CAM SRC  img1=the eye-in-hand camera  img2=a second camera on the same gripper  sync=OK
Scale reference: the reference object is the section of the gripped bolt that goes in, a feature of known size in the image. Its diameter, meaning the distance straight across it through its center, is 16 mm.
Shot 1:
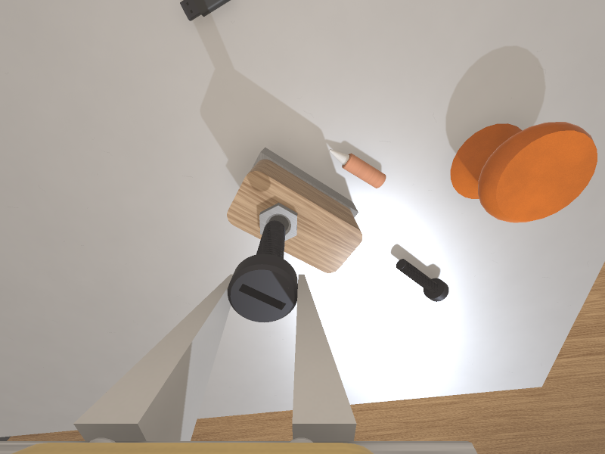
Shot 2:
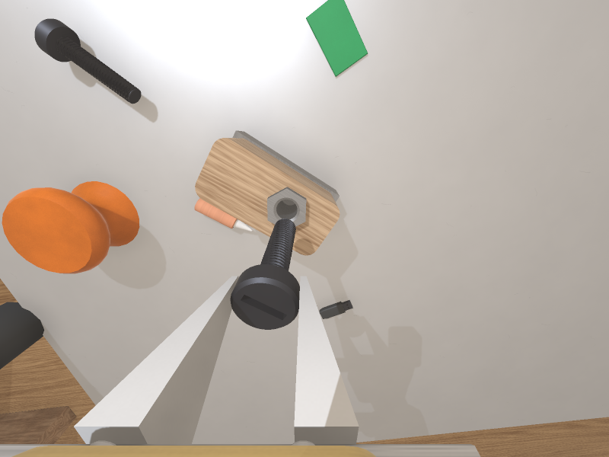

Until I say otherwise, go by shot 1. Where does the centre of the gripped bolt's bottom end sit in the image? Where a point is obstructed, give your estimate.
[274, 230]

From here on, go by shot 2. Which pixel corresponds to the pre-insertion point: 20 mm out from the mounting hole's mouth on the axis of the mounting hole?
[284, 218]

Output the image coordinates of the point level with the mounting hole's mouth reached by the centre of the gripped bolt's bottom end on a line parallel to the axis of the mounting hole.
[287, 218]

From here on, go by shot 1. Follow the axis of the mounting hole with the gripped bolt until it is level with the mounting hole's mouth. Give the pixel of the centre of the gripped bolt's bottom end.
[277, 218]

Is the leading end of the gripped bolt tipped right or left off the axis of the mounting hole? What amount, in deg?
Left, 1 deg

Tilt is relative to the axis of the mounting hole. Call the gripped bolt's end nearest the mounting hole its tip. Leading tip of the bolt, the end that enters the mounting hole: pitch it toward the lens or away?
Toward the lens

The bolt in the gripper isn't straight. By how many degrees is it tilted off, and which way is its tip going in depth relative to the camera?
6°, tip away from the camera

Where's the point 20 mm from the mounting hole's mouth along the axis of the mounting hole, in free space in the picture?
[275, 237]

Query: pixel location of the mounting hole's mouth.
[278, 225]

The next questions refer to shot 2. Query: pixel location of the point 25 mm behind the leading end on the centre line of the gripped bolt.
[280, 245]

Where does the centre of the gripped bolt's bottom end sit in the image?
[285, 227]

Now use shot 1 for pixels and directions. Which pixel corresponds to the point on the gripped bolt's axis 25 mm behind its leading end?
[272, 244]

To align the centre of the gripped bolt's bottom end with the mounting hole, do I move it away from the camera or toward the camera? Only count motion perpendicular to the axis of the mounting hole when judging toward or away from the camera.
Away

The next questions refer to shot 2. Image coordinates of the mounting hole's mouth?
[286, 210]

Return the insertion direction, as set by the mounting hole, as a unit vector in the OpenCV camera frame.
[0.00, -0.36, 0.93]
